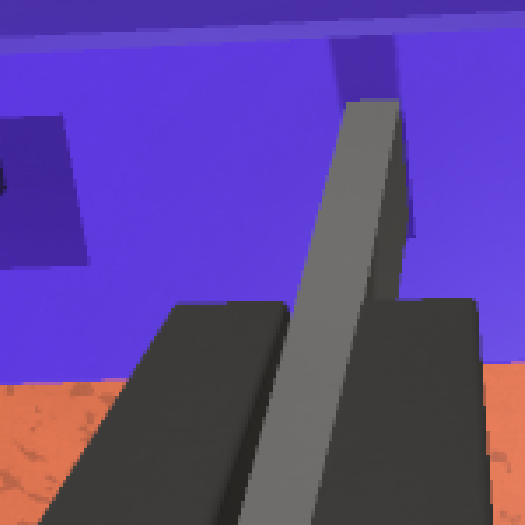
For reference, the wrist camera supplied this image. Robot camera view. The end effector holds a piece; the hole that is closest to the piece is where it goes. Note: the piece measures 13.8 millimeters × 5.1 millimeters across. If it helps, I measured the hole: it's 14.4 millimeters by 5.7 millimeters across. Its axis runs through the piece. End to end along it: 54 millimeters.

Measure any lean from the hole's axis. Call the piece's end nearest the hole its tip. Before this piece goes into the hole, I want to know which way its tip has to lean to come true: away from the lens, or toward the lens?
Away from the lens
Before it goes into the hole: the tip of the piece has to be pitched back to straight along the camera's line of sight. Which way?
Away from the lens
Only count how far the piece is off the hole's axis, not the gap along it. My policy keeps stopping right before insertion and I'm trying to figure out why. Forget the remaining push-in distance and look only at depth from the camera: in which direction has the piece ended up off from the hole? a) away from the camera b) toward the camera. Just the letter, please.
b
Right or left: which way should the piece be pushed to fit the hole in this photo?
It should be pushed to the right.
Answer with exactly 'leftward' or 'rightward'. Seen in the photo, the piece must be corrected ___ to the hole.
rightward
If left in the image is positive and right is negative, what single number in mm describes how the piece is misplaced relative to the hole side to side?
+0.8 mm
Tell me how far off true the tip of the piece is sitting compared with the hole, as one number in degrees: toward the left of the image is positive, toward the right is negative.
3°
